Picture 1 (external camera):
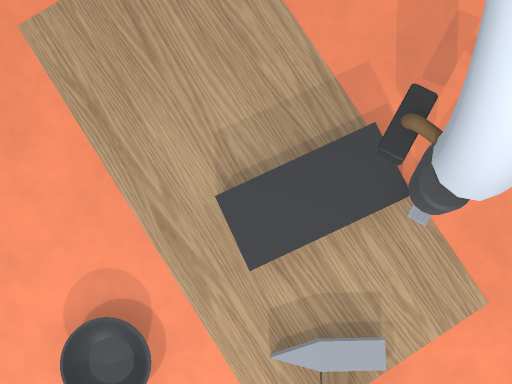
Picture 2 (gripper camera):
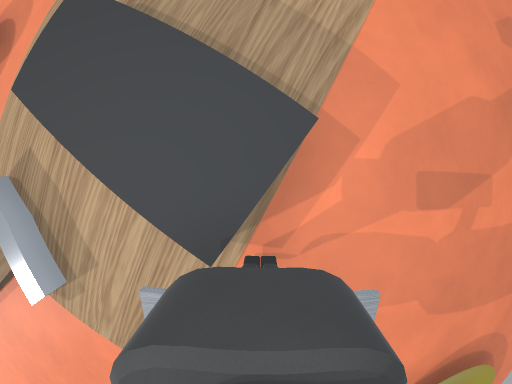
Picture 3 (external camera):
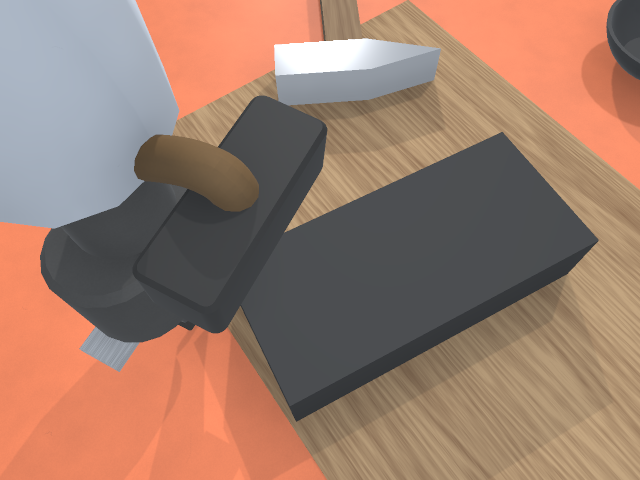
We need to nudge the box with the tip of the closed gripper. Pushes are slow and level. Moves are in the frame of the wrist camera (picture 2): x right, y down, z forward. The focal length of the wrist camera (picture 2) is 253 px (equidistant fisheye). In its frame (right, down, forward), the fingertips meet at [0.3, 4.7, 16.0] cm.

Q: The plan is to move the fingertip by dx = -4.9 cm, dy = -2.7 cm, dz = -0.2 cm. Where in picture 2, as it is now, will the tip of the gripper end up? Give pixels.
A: [184, 222]

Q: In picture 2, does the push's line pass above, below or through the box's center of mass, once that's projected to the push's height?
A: Below it

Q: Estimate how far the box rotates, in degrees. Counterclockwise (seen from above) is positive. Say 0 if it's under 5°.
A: -12

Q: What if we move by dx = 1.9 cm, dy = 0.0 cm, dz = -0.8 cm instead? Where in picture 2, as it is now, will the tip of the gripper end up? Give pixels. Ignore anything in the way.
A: [290, 266]
